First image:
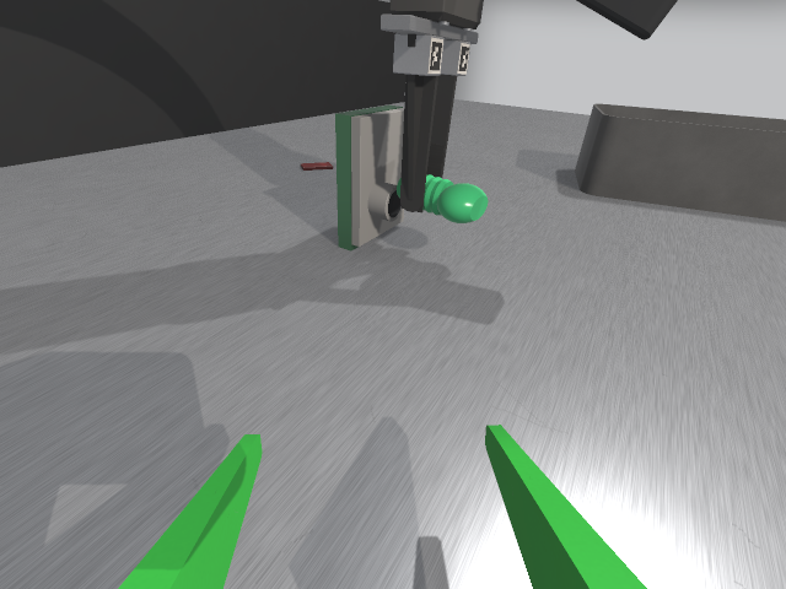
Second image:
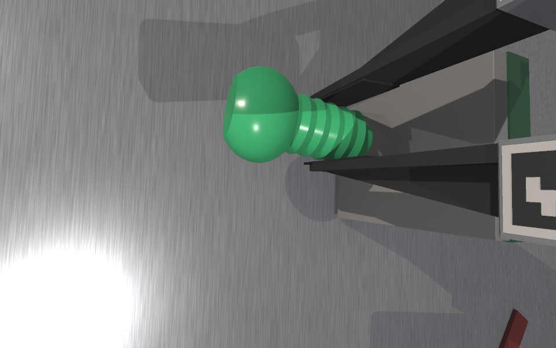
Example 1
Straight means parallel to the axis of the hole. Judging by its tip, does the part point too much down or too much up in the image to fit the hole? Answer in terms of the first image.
up

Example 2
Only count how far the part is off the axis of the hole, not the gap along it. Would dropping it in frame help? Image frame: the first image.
Yes

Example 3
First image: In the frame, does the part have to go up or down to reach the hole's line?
It has to go down in the frame.

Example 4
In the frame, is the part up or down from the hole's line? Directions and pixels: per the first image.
It's up from the line in the frame.

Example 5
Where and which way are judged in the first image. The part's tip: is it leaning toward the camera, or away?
away

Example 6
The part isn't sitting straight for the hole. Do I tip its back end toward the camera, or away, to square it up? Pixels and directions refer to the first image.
Away

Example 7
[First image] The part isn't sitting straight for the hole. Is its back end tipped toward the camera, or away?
Toward
